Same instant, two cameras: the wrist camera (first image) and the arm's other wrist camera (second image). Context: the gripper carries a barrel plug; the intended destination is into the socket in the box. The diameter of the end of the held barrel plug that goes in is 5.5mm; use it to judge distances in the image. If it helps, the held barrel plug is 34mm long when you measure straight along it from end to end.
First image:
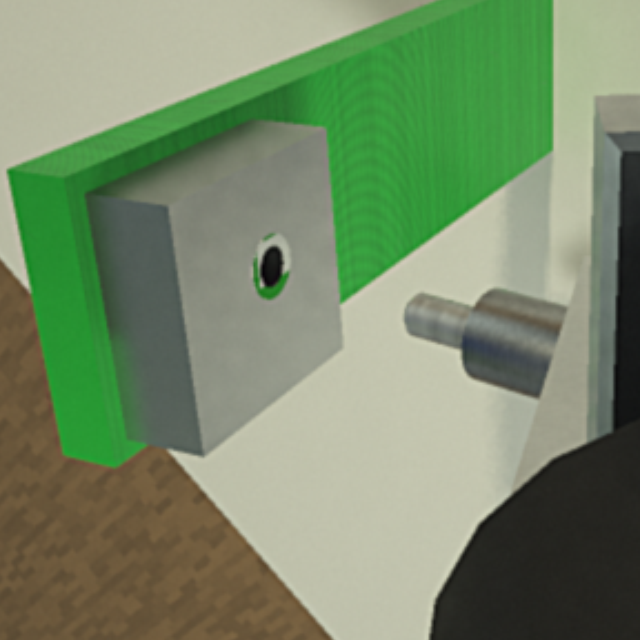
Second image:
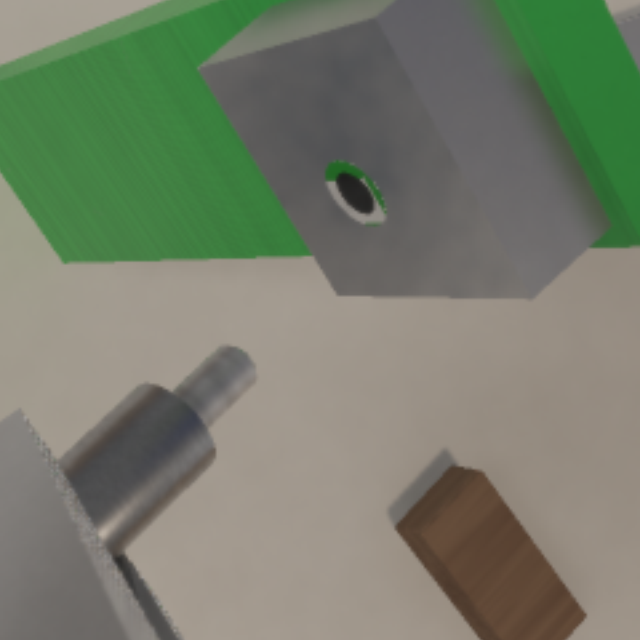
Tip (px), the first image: (412, 312)
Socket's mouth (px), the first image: (271, 266)
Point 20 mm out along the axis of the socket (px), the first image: (400, 287)
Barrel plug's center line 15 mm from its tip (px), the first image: (516, 342)
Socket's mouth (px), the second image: (355, 193)
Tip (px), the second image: (241, 361)
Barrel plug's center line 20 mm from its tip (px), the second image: (115, 481)
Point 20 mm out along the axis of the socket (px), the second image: (231, 302)
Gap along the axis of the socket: 27.3 mm
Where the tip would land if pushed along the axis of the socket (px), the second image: (419, 202)
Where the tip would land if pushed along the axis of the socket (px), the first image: (225, 280)

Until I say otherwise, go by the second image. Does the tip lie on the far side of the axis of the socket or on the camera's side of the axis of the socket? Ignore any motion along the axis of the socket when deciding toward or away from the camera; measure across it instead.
Camera's side

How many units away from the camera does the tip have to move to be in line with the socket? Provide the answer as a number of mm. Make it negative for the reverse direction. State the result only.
9.0

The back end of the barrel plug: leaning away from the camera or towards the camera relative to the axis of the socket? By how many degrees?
Towards, 9°

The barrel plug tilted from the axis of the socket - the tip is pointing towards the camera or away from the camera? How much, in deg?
Away, 9°

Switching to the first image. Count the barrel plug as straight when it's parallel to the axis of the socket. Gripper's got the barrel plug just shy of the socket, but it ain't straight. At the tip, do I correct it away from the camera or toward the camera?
Toward

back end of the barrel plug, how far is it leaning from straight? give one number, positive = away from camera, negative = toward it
-7°

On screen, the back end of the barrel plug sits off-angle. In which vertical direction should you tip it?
Up
